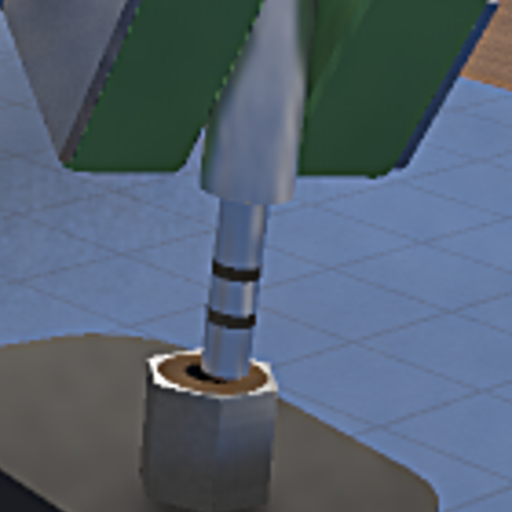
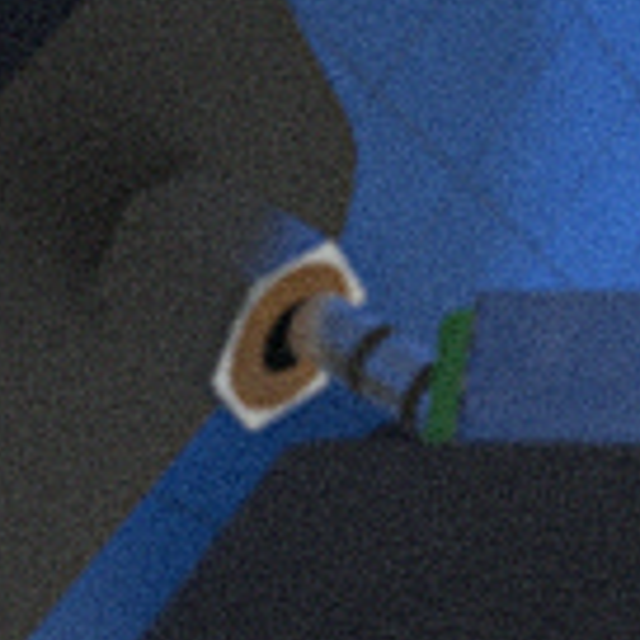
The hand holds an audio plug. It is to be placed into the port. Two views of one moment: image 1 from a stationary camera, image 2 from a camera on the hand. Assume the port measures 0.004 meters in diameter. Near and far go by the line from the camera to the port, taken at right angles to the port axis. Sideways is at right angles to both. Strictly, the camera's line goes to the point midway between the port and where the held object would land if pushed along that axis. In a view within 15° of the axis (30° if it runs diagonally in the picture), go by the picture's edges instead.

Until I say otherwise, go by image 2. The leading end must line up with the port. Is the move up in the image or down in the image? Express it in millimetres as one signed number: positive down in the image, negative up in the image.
+1.1
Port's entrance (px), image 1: (212, 373)
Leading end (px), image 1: (223, 376)
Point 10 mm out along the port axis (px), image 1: (223, 241)
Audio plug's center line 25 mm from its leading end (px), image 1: (264, 39)
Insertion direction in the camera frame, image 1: [-0.05, 0.98, 0.21]
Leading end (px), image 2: (307, 319)
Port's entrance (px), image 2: (290, 336)
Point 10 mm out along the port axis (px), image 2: (447, 440)
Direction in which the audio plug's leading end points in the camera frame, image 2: [-0.80, -0.40, 0.44]
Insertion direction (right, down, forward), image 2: [-0.80, -0.43, 0.42]
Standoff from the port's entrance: 0.2 mm
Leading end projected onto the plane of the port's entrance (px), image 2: (305, 317)
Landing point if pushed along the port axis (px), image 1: (223, 378)
